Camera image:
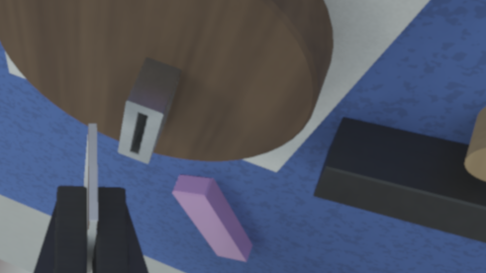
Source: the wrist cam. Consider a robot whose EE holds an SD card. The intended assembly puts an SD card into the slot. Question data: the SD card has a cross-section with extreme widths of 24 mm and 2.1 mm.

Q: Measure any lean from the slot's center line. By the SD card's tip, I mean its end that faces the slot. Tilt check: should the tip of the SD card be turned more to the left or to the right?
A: right

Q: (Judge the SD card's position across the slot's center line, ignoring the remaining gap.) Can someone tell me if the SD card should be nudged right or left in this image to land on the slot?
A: It should be nudged right.

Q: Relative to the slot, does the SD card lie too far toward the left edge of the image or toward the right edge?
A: It lies too far toward the left edge.

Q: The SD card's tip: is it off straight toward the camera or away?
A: Away, by 22°.

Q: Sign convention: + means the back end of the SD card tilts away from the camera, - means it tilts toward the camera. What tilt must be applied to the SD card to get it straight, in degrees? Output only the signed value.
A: +22

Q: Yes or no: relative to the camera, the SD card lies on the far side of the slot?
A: Yes
